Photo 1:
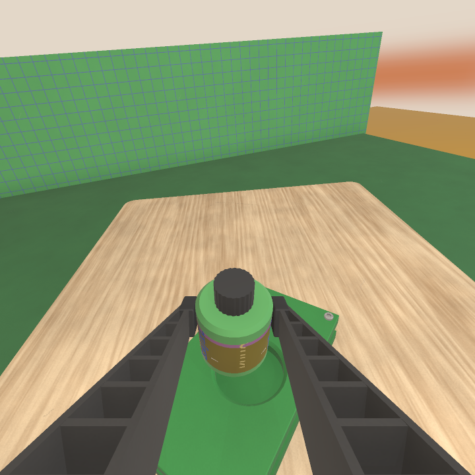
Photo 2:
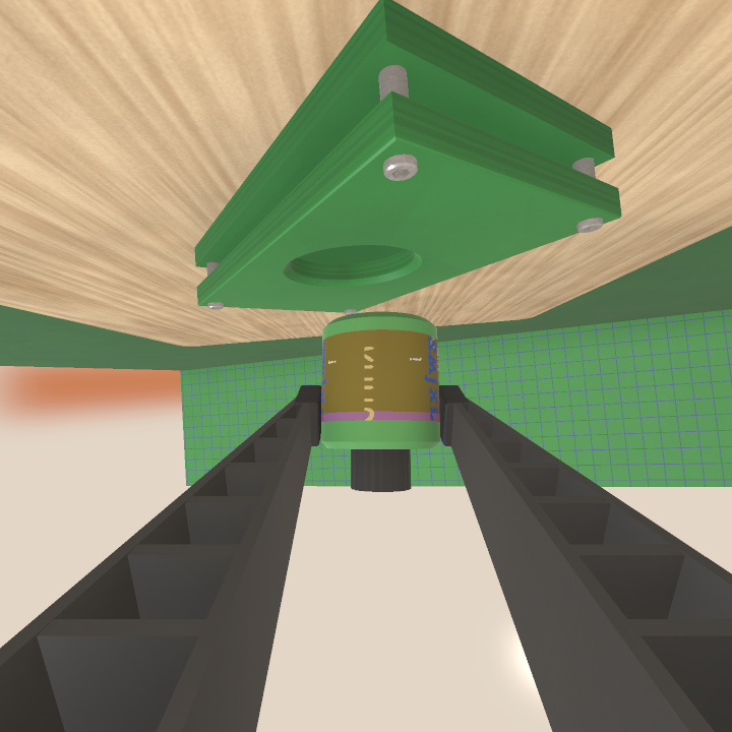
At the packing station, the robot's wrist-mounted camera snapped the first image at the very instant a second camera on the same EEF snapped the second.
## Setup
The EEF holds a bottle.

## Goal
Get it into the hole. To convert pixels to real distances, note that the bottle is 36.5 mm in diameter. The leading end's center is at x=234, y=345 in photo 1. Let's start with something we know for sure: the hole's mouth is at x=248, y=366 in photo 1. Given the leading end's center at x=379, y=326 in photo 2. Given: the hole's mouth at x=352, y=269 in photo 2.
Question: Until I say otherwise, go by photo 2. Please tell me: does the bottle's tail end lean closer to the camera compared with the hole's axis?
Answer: Yes
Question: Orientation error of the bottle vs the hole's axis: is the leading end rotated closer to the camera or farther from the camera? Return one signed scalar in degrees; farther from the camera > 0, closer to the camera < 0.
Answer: 6
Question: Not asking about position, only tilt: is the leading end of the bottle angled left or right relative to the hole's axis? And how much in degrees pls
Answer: Right, 4 degrees
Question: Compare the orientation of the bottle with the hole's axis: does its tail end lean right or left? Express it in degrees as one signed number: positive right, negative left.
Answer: -4
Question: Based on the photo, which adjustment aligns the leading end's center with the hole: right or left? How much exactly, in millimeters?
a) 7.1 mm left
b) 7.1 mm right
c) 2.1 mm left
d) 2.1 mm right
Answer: a
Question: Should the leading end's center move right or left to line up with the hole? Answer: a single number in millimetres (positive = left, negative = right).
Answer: 7.1
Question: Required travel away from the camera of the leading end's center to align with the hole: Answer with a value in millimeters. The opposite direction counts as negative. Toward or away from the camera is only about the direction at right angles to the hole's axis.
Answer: -0.9
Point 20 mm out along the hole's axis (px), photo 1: x=247, y=344
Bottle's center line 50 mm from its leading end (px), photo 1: x=234, y=282
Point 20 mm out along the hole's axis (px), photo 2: x=357, y=330
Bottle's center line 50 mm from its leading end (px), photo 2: x=380, y=486
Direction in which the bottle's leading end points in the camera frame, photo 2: [0.00, -0.99, 0.16]
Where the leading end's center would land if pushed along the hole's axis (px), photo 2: x=374, y=268
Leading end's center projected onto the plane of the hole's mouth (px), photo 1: x=236, y=365
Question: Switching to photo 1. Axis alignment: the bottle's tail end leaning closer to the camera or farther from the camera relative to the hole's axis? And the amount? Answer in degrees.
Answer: Closer, 6 degrees
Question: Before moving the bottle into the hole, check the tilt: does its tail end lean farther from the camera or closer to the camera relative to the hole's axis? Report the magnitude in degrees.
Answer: Closer, 6 degrees
